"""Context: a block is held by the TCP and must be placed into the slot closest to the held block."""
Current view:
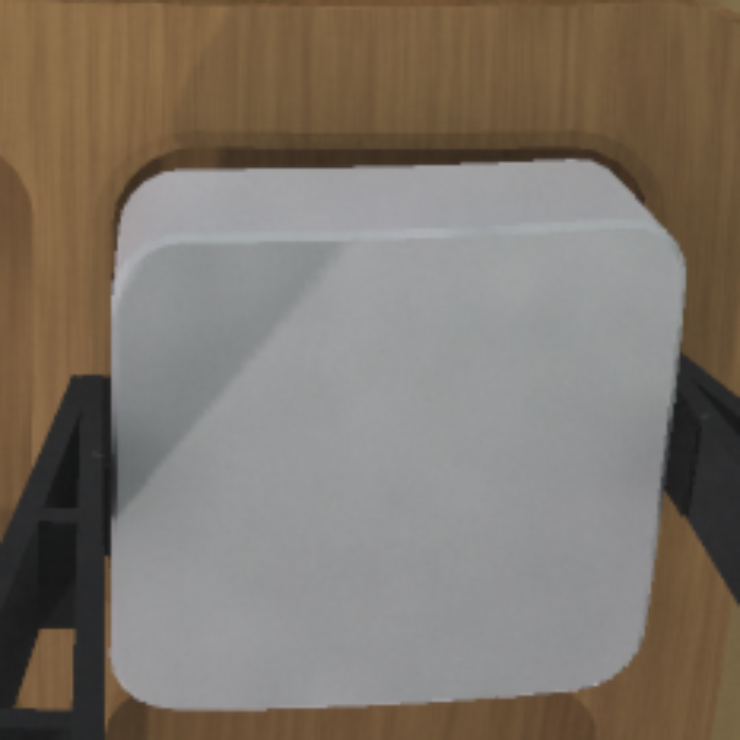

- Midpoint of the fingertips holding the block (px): [378, 410]
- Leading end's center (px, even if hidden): [370, 397]
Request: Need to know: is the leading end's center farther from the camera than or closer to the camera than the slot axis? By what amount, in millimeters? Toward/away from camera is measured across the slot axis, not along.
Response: 3.1 mm closer
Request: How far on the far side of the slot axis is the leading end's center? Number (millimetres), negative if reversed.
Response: -3.1
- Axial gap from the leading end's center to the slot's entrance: 5.9 mm
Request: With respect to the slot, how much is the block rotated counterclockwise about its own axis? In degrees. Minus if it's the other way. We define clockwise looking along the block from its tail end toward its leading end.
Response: 0
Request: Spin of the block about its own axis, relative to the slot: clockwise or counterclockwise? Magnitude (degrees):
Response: 0°
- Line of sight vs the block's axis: 26°
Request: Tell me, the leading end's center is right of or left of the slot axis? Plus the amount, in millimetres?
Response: 0.4 mm left
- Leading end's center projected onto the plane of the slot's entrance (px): [369, 379]
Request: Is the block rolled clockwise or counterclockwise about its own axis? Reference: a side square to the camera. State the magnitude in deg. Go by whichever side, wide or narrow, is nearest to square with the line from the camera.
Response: 16° clockwise
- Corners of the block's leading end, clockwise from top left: [126, 173], [625, 160], [586, 583], [123, 600]
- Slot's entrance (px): [375, 404]
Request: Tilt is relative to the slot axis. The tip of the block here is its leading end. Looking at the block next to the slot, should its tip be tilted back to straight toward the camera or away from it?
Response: Its tip should be tilted back away from the camera.
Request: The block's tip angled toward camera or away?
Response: toward
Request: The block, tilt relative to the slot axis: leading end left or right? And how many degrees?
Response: 4° left
